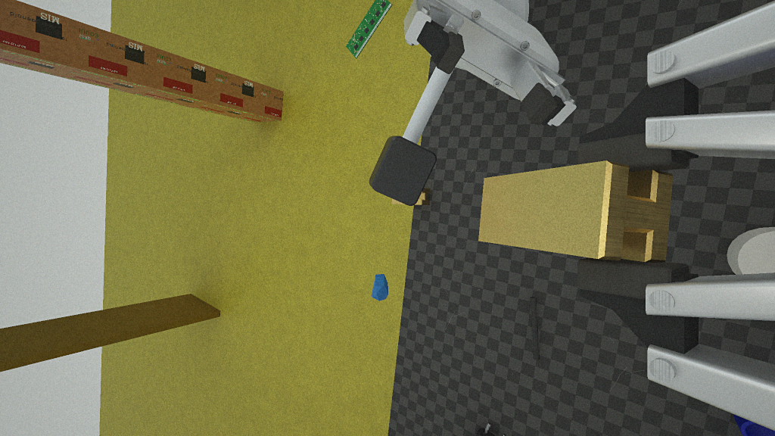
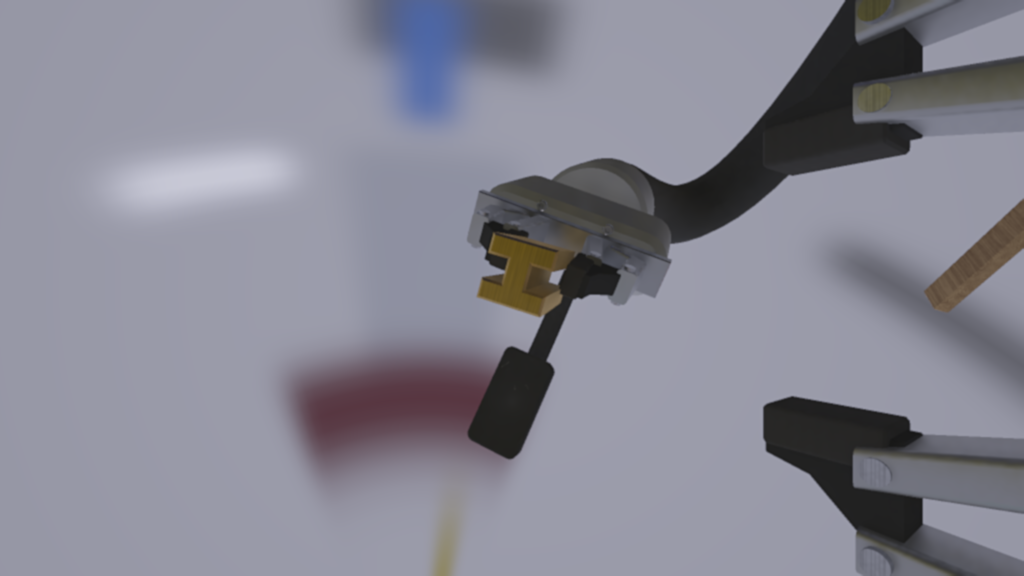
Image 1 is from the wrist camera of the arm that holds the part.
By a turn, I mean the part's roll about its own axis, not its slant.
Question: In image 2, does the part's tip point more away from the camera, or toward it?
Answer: toward
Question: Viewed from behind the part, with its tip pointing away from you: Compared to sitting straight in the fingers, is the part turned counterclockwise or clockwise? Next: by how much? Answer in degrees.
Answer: clockwise, 5 degrees
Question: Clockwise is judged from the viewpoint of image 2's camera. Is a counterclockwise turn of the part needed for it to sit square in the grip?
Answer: no
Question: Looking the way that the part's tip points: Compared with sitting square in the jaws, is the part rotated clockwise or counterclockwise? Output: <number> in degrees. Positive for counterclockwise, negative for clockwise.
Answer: -5
